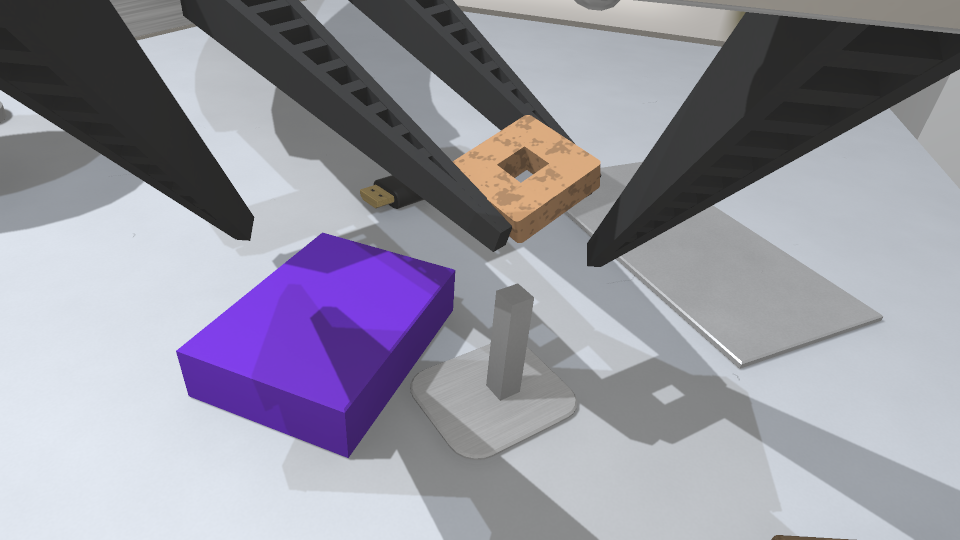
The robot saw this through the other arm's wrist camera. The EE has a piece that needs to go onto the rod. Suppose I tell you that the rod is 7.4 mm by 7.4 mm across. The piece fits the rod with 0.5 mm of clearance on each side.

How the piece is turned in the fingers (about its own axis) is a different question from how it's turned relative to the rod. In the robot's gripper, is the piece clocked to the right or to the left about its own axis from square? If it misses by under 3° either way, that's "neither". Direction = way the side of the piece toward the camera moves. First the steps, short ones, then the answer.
Across its lower end, its midline runs from (483, 215) to (564, 160)
Square in the fingers, that would run from (486, 218) to (561, 158)
So it's rolled about 5° to the left
So: Left
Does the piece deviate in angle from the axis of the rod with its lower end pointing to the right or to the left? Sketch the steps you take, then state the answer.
Lower end at (525, 187)
10 mm back along its center line: (521, 155)
If it were straight, that would be at (530, 147)
The difference has a component of 7.2 px to the left
At about 4.48 px/mm, that's 7.2 / 4.48 = 1.6 mm
Its back end leans asin(1.6 / 10) = 9° that way, so its lower end points to the right
So: Right
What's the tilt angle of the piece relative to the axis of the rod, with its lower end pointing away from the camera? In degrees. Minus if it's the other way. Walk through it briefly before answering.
If it were straight, the piece would be seen about 64° from end-on
It's seen about 45° from end-on
Its back end leans 64 - 45 = 19° nearer to the camera, so its lower end points further from the camera
So: 19
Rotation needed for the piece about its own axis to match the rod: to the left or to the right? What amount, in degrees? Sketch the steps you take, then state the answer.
Across its lower end, its midline runs from (483, 215) to (564, 160)
Matched to the rod, that would run from (481, 213) to (567, 162)
So it's rolled about 4° to the right
So: Left, 4°
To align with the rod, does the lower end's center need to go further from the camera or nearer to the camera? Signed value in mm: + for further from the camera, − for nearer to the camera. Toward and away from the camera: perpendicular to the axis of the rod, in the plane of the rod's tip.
2.9
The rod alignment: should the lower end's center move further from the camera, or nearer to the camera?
Further
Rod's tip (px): (515, 294)
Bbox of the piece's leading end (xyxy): [451, 137, 602, 245]
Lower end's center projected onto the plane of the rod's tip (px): (511, 299)
